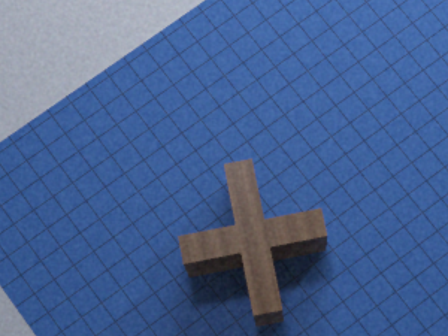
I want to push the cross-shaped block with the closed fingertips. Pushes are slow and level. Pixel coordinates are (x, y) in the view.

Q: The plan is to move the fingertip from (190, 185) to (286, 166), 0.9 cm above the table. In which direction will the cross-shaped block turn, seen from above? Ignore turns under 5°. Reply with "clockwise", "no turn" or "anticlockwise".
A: clockwise
